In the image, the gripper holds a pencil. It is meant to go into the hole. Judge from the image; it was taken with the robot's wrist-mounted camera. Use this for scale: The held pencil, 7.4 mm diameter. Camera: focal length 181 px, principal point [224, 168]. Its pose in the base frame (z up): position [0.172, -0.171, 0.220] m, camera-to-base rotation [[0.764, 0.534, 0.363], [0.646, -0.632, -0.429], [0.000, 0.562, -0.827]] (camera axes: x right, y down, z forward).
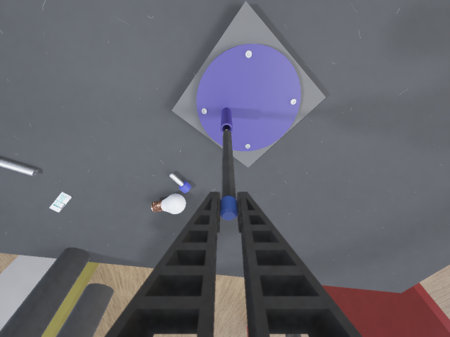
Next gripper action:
It's lined up and straight, so push it straight in.

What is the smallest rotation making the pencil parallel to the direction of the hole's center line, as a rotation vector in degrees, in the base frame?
[0, 0, 0]

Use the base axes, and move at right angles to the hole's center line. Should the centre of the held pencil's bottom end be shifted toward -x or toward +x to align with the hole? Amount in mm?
-x, 0.2 mm

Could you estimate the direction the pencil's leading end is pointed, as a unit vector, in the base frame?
[0.00, 0.00, -1.00]

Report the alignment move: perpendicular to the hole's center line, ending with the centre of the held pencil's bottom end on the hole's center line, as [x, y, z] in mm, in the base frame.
[-0.2, 0.0, 0.0]

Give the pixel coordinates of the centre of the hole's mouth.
[226, 129]

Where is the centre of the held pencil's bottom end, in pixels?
[226, 129]

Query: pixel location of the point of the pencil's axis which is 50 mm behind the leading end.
[227, 159]

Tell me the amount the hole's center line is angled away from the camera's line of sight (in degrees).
21.9°

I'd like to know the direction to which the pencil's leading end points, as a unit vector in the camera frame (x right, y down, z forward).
[0.00, -0.56, 0.83]

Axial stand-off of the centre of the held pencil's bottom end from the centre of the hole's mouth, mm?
0.2 mm

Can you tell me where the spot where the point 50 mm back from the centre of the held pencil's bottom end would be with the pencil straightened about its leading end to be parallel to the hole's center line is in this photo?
[227, 159]

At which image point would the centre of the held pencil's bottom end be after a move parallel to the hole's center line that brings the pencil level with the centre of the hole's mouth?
[226, 129]
